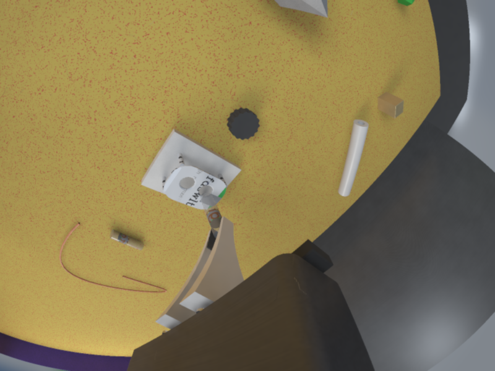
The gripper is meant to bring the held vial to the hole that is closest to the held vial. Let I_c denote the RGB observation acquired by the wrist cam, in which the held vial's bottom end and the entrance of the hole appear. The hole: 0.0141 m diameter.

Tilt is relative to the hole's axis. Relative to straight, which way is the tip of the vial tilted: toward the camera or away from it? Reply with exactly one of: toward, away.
away

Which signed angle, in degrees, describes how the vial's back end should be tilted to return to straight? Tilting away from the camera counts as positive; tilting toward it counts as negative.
+4°

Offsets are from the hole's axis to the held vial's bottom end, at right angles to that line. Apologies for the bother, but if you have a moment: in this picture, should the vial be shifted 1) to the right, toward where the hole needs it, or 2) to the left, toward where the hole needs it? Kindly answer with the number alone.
1

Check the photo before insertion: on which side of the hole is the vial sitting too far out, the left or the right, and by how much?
The left, 1.5 mm
